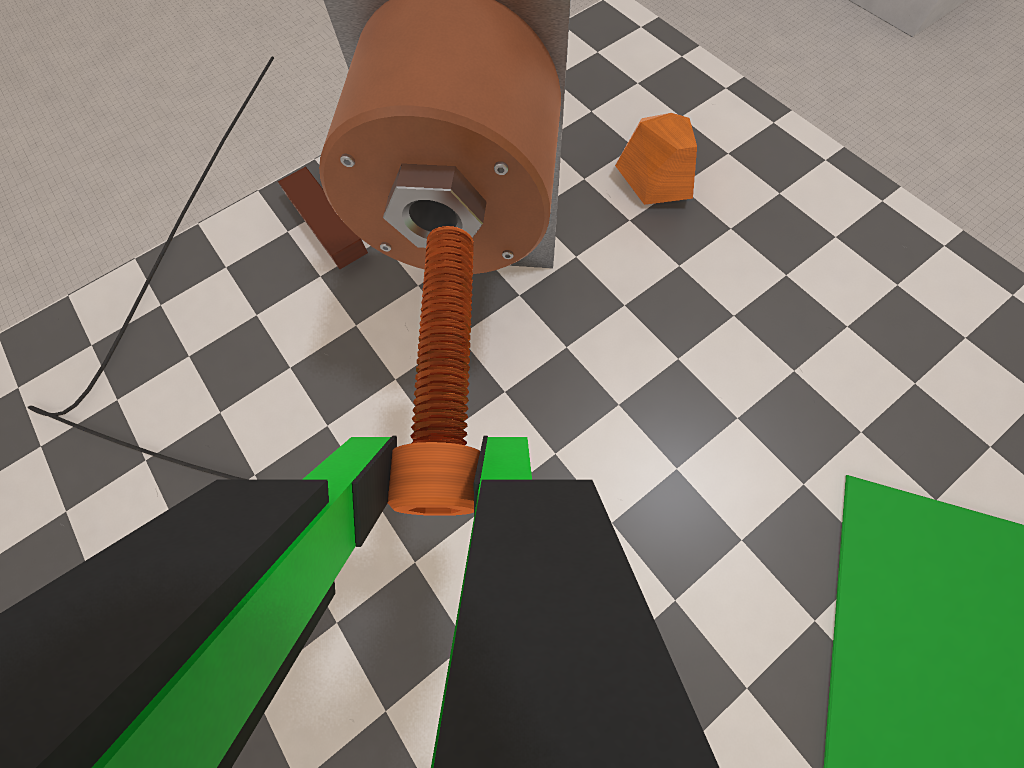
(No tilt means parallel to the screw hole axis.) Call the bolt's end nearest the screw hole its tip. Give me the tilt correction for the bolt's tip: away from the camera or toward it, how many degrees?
Toward the camera, 2°

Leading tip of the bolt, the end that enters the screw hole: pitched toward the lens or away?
Away

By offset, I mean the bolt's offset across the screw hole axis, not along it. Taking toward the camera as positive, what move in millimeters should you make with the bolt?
-4.4 mm

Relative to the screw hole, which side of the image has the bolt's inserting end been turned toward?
Left

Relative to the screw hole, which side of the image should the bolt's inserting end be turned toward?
Right

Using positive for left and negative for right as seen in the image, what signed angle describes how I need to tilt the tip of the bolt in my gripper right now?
-6°

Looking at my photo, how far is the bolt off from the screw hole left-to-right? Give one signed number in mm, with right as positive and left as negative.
+7.1 mm
